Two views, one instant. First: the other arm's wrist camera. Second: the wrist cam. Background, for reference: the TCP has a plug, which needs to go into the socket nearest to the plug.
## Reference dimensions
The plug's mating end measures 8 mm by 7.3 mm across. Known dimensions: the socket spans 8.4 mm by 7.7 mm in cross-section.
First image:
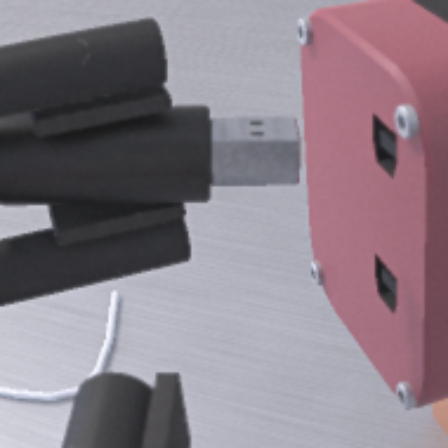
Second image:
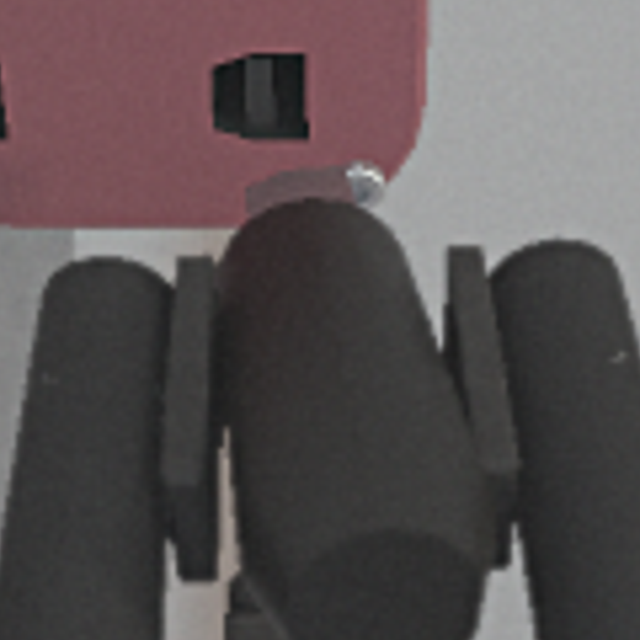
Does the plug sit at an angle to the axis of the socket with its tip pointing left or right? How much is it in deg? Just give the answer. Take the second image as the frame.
4° left

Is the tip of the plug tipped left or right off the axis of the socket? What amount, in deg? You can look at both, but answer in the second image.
4° left

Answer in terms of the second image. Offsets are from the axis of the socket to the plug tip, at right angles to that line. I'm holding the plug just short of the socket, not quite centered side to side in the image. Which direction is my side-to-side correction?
Leftward.

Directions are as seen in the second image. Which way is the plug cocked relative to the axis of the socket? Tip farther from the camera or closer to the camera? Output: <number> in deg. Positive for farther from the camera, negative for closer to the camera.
16

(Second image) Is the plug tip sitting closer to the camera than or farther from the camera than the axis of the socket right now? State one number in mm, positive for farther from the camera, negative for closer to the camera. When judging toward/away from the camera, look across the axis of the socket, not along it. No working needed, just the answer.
1

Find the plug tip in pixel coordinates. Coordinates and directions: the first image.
[297, 152]

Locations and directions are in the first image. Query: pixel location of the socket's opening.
[384, 146]

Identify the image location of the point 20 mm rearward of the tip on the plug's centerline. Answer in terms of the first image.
[152, 154]

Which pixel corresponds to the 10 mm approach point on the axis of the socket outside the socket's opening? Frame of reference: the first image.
[320, 161]

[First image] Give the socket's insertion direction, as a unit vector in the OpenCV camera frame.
[0.90, -0.21, 0.38]

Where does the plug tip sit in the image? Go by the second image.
[297, 218]

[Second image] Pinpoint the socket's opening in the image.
[259, 98]

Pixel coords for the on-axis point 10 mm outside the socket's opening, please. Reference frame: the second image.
[257, 174]

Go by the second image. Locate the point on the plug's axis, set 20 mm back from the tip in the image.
[324, 346]

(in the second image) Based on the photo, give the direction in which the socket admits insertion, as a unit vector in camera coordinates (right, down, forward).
[-0.08, -0.48, 0.87]

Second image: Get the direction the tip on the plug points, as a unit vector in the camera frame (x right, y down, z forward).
[-0.16, -0.23, 0.96]

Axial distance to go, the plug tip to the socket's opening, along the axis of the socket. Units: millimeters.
14 mm

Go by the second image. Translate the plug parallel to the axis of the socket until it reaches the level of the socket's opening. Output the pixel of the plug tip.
[295, 111]

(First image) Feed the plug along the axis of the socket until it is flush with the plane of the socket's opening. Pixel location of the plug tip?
[388, 132]

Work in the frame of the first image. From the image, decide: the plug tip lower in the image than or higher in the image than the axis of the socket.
higher

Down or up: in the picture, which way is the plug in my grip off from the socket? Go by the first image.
up
